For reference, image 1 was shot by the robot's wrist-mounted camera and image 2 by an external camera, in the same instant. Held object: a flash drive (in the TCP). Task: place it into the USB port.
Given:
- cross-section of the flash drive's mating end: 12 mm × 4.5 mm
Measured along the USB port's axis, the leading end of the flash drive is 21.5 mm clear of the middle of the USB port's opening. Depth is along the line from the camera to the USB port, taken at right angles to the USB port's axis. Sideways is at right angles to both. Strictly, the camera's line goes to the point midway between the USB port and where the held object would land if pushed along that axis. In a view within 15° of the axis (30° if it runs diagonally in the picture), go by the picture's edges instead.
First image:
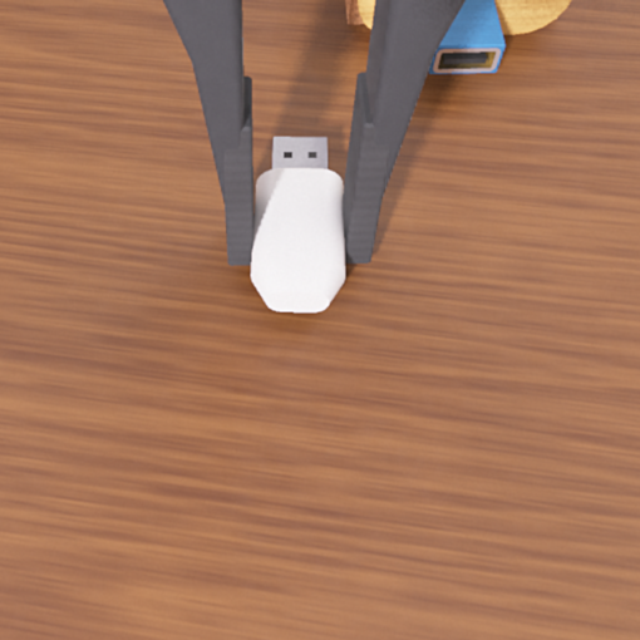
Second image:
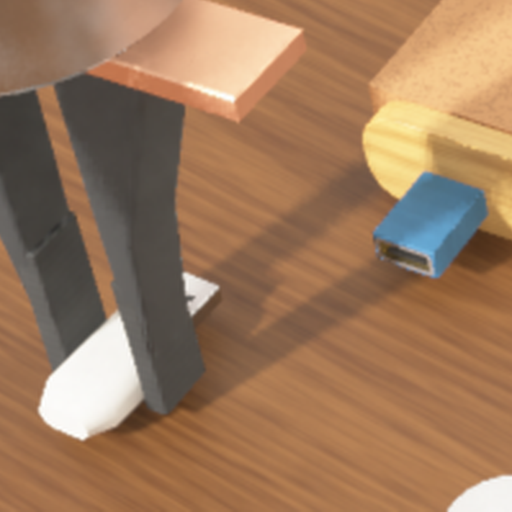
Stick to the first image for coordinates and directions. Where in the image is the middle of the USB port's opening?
(466, 60)
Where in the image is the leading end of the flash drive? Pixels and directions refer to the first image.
(300, 143)
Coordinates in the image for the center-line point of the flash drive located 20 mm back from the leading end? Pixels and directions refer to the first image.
(298, 212)
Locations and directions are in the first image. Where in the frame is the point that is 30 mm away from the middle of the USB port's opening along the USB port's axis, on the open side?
(486, 158)
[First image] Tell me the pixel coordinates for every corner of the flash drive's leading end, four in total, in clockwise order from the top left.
(273, 136), (327, 136), (326, 151), (272, 151)
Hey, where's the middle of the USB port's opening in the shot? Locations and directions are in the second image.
(404, 256)
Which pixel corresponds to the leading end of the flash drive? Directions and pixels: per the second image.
(199, 284)
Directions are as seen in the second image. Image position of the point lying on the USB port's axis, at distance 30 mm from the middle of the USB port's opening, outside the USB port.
(325, 355)
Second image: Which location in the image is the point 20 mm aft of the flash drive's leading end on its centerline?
(137, 346)
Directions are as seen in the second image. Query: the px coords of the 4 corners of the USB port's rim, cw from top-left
(378, 240), (427, 257), (430, 272), (381, 255)
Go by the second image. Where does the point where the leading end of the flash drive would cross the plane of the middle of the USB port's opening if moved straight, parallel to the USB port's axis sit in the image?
(258, 216)
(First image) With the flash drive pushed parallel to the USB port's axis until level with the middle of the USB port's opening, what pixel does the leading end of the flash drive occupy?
(296, 76)
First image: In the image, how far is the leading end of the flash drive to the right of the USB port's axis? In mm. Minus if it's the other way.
-38.4
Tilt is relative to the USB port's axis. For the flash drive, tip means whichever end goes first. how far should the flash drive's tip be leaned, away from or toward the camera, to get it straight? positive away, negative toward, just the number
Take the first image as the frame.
-2°
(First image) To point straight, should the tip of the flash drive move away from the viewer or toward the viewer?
toward
